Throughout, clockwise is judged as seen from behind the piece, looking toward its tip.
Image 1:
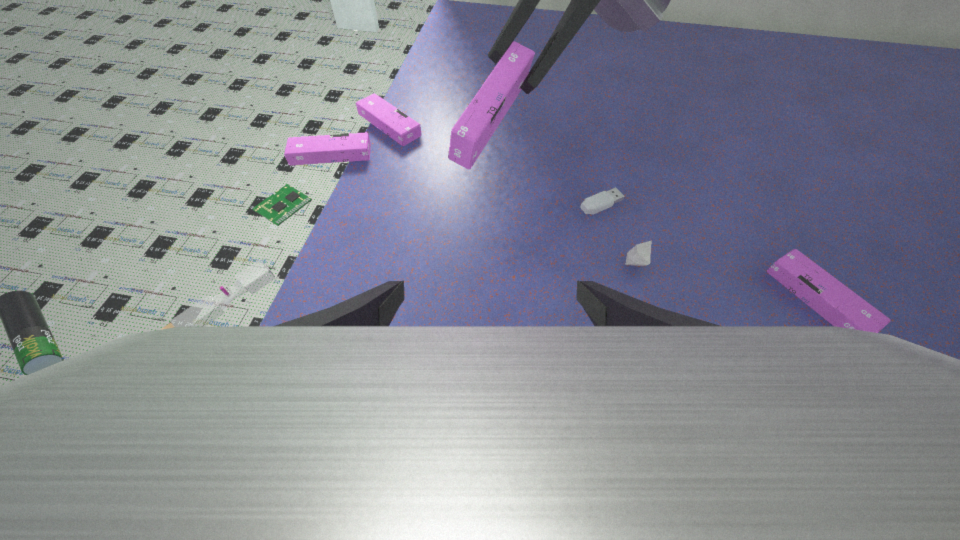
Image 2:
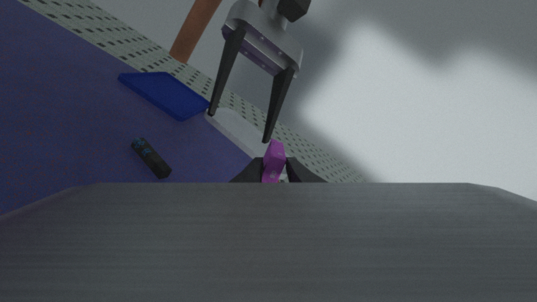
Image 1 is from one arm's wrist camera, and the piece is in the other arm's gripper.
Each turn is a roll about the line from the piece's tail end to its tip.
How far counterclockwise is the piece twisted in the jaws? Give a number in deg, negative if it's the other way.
-22

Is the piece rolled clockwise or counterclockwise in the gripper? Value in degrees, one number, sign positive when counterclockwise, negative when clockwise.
-22

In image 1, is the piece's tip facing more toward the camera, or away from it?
toward
